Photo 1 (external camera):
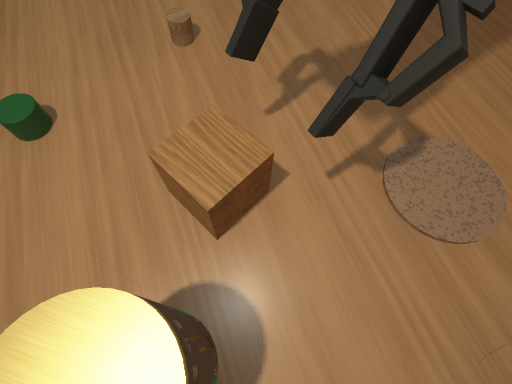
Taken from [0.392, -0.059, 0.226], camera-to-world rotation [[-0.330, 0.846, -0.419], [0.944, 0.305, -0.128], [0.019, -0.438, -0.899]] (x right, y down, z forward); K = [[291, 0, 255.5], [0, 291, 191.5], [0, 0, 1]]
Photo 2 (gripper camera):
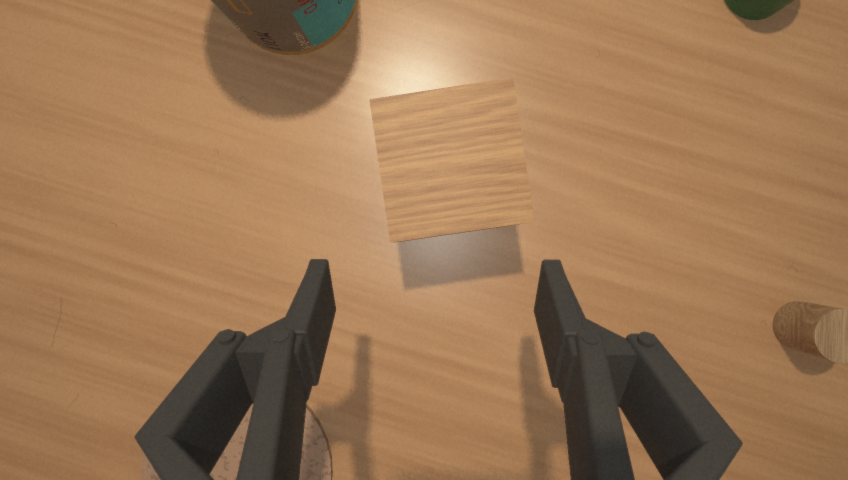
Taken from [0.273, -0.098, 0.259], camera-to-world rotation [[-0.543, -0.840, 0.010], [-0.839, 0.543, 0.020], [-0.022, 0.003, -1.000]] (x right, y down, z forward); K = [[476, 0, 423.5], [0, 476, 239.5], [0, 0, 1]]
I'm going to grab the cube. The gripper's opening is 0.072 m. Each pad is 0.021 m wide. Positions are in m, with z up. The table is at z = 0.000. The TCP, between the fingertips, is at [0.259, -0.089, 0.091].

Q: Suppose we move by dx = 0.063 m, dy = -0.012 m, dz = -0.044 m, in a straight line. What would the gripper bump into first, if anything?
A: The cube

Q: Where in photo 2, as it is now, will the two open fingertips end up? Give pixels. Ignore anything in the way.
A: [300, 142] and [462, 142]

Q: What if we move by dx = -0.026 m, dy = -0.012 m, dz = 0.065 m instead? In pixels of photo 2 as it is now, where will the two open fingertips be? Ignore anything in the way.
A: [378, 384] and [714, 387]

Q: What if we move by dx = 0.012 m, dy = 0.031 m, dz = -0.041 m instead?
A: [278, 291] and [441, 292]

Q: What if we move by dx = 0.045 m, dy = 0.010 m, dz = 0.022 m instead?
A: [211, 187] and [444, 187]

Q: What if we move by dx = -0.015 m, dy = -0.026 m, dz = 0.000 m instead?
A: [416, 280] and [622, 281]

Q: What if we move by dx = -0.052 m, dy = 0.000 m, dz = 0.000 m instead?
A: [412, 409] and [618, 411]

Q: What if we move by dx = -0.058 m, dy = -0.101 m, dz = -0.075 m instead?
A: [592, 259] and [736, 259]

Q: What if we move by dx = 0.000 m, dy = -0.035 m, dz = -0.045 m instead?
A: [418, 233] and [581, 233]
